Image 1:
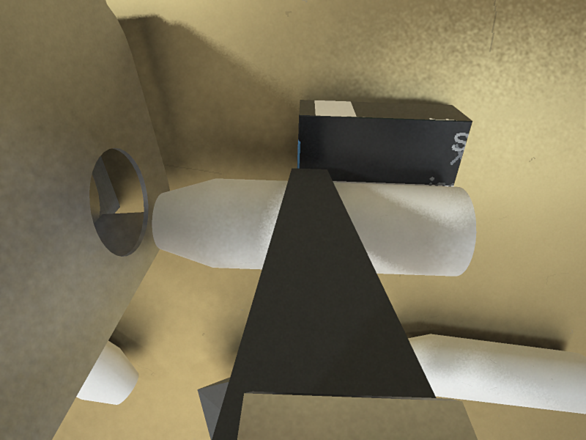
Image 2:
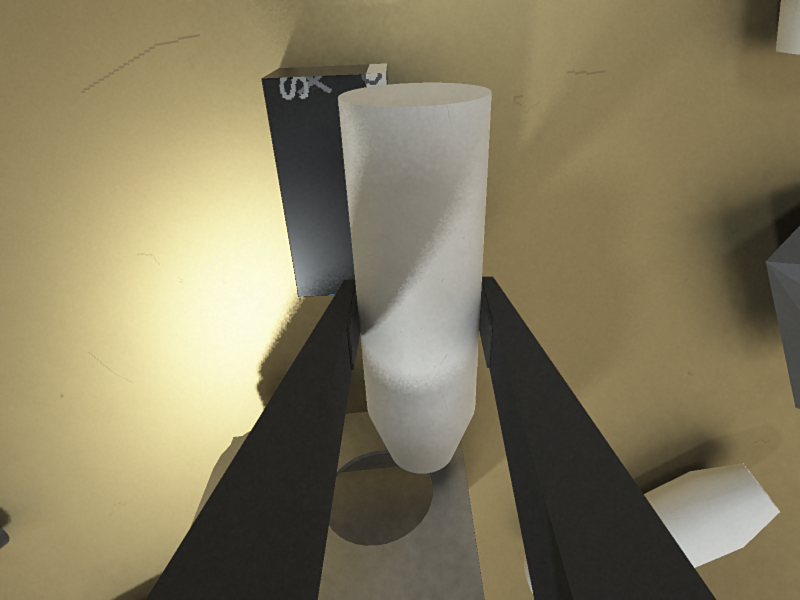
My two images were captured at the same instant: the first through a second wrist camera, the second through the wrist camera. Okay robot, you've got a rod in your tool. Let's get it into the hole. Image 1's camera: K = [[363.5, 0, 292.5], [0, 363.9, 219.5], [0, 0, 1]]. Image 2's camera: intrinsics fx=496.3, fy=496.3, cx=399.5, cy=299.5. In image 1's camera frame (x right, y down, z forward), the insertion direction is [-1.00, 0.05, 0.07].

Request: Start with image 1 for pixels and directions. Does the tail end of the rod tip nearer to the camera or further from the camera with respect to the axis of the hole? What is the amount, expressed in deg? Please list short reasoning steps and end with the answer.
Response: If it were straight, the rod would be seen about 66° from end-on
It's seen about 70° from end-on
Its tail end leans 70 - 66 = 4° further from the camera, so its tip points nearer to the camera
Answer: 4° further

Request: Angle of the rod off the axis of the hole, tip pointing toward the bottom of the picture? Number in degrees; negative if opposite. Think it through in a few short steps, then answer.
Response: Tip at (163, 221)
50 mm back along its center line: (305, 226)
If it were straight, that would be at (305, 214)
The difference has a component of 12.4 px toward the bottom of the picture
At about 2.9 px/mm, that's 12.4 / 2.9 = 4.3 mm
Its tail end leans asin(4.3 / 50) = 5° that way, so its tip points toward the top of the picture
Answer: -5

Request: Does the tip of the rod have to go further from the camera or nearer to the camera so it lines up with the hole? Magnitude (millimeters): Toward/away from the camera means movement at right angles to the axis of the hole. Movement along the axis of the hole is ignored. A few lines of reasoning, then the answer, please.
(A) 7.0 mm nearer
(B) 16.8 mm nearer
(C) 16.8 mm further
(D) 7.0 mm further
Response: Image 1: tip at (163, 221), hole at (123, 202)
Image 2: tip at (421, 447), hole at (377, 493)
Let g be the gap along the axis, d the offset away from image 1's camera, and s the offset downward in image 1
s ≈ 6.6 mm
In image 1 it looks 12.1 mm out along the axis: 0.88 g + 0.48 d - 0.01 s = 12.1
In image 2 it looks 16.4 mm across the axis (right is positive): 0.69 d + 0.73 s = 16.4
Solving: g = 4.7 mm, d = 16.8 mm
Answer: B
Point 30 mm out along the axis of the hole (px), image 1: (220, 197)
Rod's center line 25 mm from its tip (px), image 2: (420, 384)
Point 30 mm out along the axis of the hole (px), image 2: (359, 419)
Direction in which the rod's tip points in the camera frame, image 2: [0.04, 0.86, 0.51]
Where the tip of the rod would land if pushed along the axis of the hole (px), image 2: (423, 458)
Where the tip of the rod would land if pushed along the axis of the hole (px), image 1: (150, 221)
